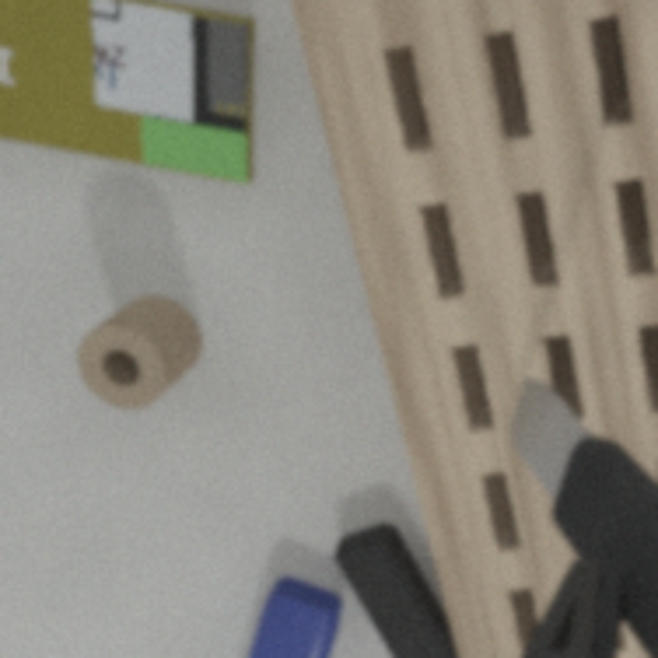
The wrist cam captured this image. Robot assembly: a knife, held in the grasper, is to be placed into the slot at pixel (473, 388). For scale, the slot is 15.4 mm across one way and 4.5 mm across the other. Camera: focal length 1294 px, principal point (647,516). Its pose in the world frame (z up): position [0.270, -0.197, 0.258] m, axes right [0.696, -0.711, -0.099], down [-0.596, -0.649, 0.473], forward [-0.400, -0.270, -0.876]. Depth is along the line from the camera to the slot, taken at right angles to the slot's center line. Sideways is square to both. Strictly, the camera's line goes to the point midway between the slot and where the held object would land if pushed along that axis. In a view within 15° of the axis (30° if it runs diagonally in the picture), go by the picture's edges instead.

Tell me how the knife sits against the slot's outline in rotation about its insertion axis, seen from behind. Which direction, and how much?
Clockwise, 30 degrees
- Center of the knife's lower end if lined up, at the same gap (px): (470,393)
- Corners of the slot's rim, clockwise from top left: (450,347), (476,344), (495,428), (469,431)
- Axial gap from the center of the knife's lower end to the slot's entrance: 2.2 mm
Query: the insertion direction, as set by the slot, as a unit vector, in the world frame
[0.00, 0.00, -1.00]
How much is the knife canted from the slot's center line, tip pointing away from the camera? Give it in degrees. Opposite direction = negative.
18
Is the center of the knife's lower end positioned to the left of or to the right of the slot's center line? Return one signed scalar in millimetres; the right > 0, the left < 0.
7.9
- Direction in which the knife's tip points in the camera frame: [-0.31, -0.34, 0.89]
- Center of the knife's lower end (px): (518,403)
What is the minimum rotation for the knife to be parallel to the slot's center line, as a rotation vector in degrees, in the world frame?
[-12, -22, 0]
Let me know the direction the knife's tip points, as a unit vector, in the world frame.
[-0.37, 0.20, -0.91]
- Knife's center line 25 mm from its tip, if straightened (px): (488,468)
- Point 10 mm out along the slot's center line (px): (459,412)
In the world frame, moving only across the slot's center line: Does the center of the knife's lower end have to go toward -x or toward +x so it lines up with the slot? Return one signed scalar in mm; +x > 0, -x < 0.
-4.8
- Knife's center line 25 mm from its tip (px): (555,446)
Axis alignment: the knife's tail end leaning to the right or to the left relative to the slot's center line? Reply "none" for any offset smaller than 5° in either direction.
Right
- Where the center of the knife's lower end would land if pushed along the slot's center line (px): (521,398)
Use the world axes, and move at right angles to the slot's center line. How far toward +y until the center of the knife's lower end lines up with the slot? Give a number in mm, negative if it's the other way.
6.8
